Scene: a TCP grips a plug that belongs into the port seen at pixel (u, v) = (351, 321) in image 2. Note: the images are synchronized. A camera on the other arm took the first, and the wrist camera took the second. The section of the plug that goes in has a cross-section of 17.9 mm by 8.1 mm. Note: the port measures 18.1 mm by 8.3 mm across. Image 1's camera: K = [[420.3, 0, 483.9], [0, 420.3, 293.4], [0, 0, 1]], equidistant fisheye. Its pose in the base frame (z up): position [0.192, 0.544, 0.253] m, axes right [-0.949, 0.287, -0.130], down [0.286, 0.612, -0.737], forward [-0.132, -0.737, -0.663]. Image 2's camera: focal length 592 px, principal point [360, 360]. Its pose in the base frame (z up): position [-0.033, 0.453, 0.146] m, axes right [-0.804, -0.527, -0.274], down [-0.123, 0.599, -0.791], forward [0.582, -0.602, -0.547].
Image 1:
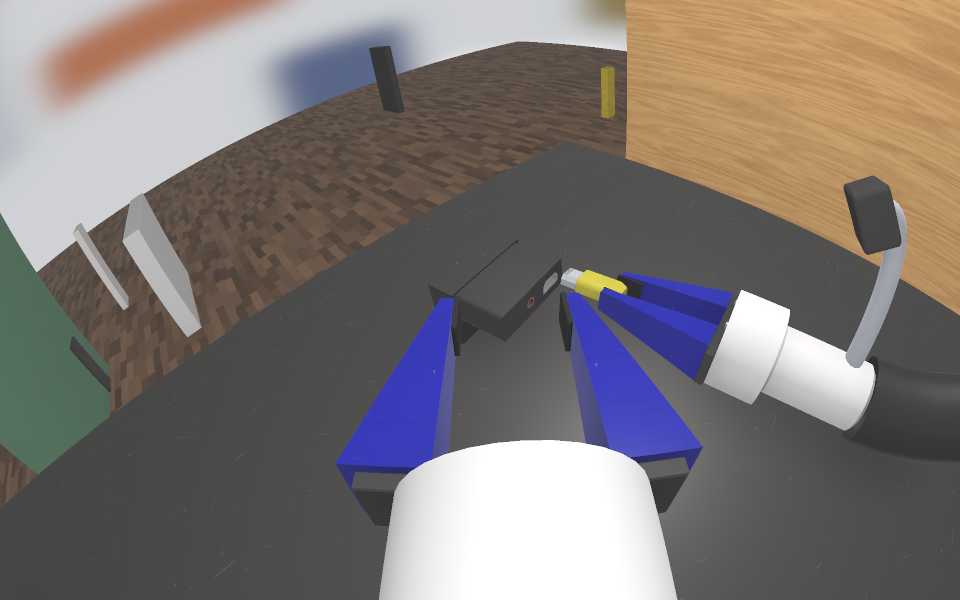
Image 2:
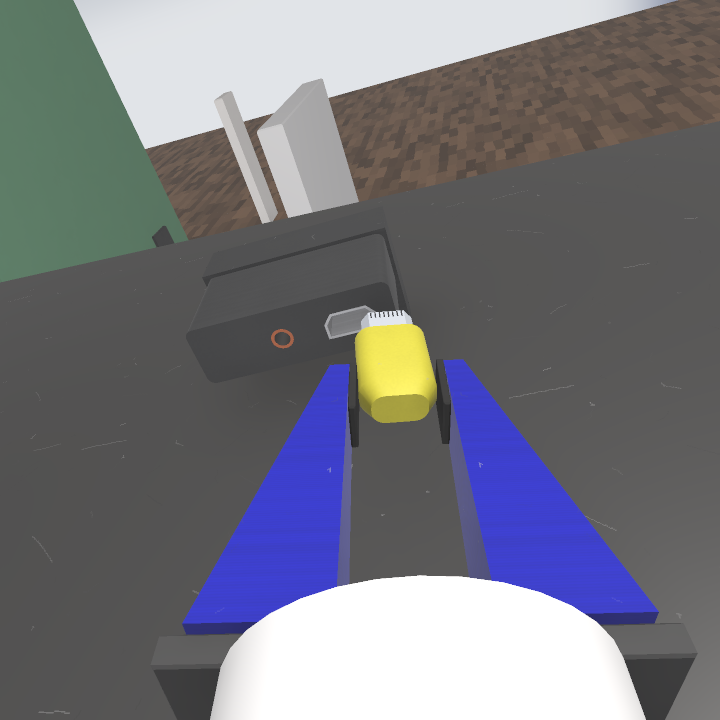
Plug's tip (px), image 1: [566, 275]
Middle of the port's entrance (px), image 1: [550, 282]
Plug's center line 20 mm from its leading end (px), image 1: [588, 283]
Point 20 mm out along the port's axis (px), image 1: [572, 291]
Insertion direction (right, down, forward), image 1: [-0.77, -0.35, 0.54]
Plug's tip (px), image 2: [386, 321]
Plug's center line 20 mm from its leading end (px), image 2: [391, 352]
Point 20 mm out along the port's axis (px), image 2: [351, 351]
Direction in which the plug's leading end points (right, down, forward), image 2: [-0.05, -0.57, 0.82]
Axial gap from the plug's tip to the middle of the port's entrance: 0.6 cm
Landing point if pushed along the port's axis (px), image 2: [385, 312]
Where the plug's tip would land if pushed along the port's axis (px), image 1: [559, 272]

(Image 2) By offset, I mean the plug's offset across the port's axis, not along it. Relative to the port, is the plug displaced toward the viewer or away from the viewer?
Toward the viewer

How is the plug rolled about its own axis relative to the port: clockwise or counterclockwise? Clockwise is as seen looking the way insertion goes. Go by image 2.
Clockwise

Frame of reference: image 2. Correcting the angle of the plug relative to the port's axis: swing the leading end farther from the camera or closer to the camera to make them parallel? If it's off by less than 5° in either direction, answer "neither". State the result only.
neither

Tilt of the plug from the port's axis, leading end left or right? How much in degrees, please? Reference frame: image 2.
2° left

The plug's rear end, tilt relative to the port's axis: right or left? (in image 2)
Right

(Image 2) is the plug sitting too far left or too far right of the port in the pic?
too far right
